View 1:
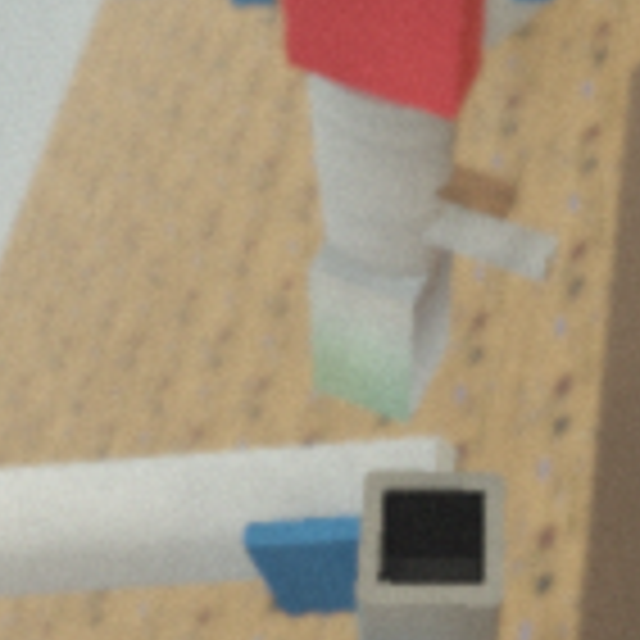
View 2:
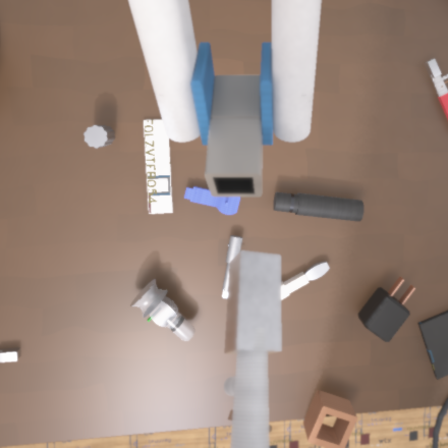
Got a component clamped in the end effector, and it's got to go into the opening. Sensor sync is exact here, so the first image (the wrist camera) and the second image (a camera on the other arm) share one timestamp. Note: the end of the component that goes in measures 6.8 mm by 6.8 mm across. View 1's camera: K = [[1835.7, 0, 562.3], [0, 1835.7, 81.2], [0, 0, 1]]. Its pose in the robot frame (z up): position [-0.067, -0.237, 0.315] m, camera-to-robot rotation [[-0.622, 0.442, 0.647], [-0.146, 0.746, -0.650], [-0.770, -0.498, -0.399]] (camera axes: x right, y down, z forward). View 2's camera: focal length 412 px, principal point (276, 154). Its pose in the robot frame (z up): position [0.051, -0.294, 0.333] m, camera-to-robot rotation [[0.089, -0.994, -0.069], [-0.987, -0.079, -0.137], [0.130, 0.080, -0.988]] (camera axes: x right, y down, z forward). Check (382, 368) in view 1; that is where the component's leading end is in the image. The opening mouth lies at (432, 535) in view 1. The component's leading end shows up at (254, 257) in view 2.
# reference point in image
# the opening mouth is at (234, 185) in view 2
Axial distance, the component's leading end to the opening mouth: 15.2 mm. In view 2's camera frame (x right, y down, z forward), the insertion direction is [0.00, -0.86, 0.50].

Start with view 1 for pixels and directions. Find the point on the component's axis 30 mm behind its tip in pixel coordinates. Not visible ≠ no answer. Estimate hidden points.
(384, 77)
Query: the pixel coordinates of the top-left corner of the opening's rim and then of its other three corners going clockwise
(382, 486), (486, 489), (484, 586), (377, 584)
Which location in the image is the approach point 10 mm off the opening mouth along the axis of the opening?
(436, 468)
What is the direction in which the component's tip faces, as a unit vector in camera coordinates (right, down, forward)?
[-0.08, 0.65, 0.76]
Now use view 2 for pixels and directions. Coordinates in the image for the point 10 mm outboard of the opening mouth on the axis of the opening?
(231, 235)
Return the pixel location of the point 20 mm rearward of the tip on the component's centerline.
(250, 396)
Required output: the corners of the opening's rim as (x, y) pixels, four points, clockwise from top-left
(212, 177), (253, 177), (254, 194), (217, 194)
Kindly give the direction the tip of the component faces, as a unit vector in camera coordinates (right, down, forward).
[0.00, -0.86, 0.50]
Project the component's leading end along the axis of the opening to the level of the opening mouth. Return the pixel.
(256, 176)
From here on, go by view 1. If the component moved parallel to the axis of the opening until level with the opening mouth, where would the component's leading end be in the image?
(381, 477)
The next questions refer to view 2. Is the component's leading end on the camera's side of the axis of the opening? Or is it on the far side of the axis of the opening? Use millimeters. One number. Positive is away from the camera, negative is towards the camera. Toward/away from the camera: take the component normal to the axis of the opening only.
-4
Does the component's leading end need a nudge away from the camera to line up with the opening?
yes
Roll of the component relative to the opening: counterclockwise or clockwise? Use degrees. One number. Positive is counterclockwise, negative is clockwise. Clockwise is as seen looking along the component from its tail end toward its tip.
-21
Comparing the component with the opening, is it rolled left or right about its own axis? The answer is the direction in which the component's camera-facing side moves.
right
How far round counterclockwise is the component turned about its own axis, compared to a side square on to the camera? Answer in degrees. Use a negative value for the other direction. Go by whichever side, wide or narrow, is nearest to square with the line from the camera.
-18
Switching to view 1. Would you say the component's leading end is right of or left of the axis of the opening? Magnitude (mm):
left, 4 mm
